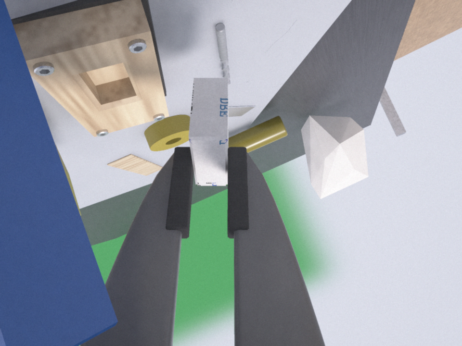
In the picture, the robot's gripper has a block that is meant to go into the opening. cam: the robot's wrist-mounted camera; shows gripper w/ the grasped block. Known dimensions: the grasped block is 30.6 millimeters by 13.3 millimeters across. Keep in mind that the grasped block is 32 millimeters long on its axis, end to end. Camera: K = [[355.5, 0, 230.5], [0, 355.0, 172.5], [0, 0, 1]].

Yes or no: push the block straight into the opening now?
No. Swing the block's tail end 18 degrees right and 27 degrees away from the camera, pivoting on its leading end. Shift the block 38.1 mm left and 3.2 mm towards the camera. Then push it straight in.
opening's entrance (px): (111, 89)
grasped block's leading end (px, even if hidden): (212, 104)
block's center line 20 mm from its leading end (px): (211, 140)
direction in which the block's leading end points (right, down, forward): [0.00, -0.82, 0.57]
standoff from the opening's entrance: 17.0 mm
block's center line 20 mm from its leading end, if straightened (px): (227, 148)
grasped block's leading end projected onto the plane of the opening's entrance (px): (200, 68)
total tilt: 32 degrees
